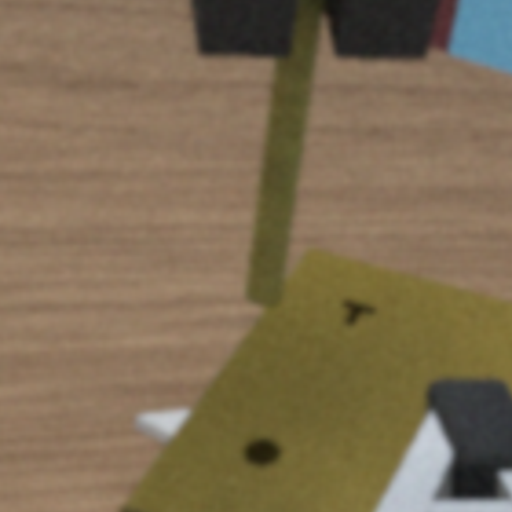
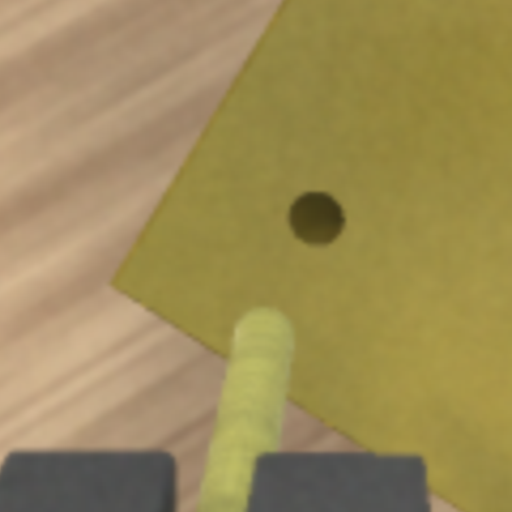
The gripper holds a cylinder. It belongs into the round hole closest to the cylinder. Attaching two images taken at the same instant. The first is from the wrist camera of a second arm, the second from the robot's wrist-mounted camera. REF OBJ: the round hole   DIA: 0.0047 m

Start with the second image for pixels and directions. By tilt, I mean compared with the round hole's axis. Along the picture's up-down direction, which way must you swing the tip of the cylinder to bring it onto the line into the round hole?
Downward
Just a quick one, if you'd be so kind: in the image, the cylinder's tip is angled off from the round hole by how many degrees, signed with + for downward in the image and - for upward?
-2°
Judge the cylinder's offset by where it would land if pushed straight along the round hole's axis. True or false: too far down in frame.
True
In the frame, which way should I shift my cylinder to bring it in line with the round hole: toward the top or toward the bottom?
top
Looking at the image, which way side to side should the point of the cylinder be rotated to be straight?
Right
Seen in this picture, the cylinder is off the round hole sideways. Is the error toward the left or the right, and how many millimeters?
Toward the right, 1 mm
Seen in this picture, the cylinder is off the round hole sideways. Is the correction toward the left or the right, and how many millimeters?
Toward the left, 1 mm
